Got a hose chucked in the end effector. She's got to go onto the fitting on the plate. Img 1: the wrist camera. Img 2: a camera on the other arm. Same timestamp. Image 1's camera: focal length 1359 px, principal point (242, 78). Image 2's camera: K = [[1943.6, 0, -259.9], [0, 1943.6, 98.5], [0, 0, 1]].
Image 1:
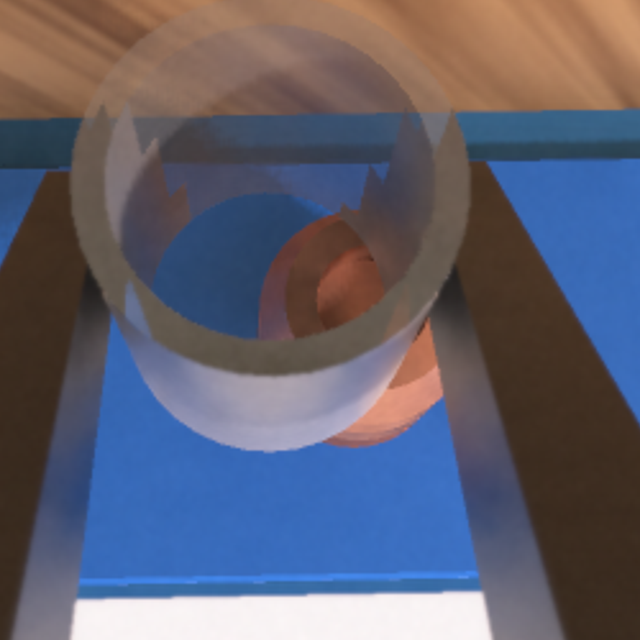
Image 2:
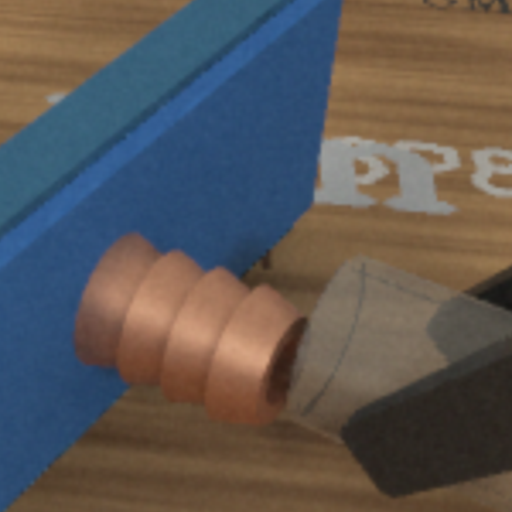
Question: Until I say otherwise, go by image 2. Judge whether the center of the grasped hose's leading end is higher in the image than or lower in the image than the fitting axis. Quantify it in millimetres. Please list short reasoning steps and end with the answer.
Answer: Leading end at (327, 338), fitting at (284, 371)
Gap along the axis ≈ 1.4 mm
Pushed straight on, it lands at (315, 333)
Its miss has a component of 46.6 px up in the image
Scale that way ≈ 8.72 px/mm
Offset = 46.6 / 8.72 = 5.3 mm
So: 5.3 mm higher

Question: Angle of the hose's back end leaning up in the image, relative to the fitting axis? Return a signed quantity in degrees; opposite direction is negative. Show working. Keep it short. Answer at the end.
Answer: Leading end at (327, 338)
10 mm back along its center line: (410, 372)
If it were straight, that would be at (410, 371)
The difference has a component of 0.6 px down in the image
At about 8.87 px/mm, that's 0.6 / 8.87 = 0.1 mm
Its back end leans asin(0.1 / 10) = 1° that way, so its leading end points up in the image
So: -1

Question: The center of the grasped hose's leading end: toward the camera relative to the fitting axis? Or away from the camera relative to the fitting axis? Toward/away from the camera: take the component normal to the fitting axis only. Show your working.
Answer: Image 2: leading end at (327, 338), fitting at (284, 371)
Image 1: leading end at (267, 305), fitting at (373, 300)
Let g be the gap along the axis, d the offset away from image 2's camera, and s the offset downward in image 2
s ≈ -5.3 mm
In image 2 it looks 3.0 mm out along the axis: 0.96 g + 0.29 d = 3.0
In image 1 it looks -6.8 mm across the axis (right is positive): -0.98 d + 0.2 s = -6.8
Solving: g = 1.4 mm, d = 5.9 mm
So: away
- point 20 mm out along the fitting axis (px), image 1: (403, 233)
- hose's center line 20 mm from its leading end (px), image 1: (268, 231)
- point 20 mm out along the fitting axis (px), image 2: (456, 442)
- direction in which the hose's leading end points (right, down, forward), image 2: [-0.78, -0.32, 0.54]
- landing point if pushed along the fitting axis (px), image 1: (267, 309)
